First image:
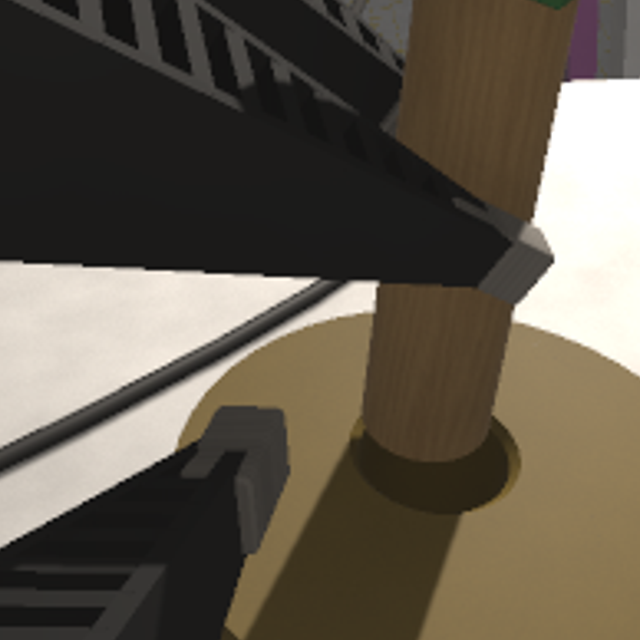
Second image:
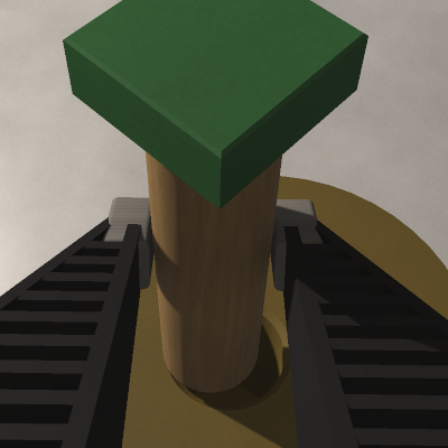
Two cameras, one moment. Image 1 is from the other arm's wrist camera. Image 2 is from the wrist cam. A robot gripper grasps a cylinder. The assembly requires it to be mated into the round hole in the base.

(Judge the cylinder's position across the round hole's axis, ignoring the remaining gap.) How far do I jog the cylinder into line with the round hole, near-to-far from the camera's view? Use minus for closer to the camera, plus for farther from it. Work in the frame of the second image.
+1.4 mm
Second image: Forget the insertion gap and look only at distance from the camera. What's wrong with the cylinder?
Too close to the camera.
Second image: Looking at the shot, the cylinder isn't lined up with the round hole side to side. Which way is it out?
Left
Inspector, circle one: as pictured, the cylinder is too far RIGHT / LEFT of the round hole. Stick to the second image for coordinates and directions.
Left
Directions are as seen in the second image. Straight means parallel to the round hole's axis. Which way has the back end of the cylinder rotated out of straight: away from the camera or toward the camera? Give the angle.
Toward the camera, 2°
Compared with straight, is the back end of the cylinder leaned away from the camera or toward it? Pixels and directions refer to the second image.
Toward the camera
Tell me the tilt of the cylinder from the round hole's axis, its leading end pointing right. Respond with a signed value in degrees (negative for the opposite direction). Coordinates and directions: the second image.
0
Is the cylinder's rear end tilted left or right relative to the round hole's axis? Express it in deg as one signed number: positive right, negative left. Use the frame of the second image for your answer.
0
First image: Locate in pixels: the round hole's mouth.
(436, 450)
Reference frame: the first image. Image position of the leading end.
(425, 416)
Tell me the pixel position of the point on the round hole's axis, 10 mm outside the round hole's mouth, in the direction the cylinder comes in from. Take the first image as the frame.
(446, 403)
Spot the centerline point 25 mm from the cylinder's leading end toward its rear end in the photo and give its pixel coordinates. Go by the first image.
(447, 288)
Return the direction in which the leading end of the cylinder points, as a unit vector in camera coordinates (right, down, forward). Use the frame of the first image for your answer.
[-0.19, 0.74, 0.64]
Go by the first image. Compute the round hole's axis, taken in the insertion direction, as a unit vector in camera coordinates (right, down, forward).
[-0.22, 0.75, 0.63]
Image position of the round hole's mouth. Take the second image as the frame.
(228, 350)
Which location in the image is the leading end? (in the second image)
(210, 347)
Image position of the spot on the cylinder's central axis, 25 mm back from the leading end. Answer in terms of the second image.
(211, 288)
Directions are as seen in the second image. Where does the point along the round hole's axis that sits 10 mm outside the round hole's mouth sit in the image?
(229, 327)
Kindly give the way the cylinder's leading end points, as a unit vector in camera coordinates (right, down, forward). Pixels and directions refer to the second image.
[0.00, 0.59, 0.81]
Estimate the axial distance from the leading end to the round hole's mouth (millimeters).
3.8
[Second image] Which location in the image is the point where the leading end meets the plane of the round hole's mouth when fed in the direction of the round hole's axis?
(210, 355)
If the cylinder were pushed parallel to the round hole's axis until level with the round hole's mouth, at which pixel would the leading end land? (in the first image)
(422, 434)
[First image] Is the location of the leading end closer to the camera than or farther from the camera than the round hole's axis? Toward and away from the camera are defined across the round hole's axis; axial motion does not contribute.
Farther
